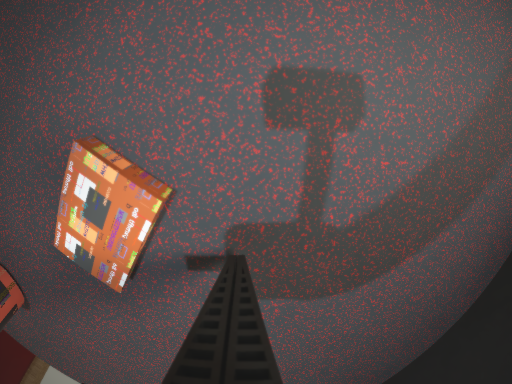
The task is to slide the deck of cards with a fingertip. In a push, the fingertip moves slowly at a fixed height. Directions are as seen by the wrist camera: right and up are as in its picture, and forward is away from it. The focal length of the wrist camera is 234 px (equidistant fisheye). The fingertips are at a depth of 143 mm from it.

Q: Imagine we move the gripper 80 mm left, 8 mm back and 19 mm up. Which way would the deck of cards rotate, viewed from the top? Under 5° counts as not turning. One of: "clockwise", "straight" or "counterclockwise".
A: straight

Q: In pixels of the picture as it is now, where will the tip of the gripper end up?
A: (117, 227)

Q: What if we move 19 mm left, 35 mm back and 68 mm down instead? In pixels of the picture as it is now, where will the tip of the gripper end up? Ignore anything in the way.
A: (205, 374)
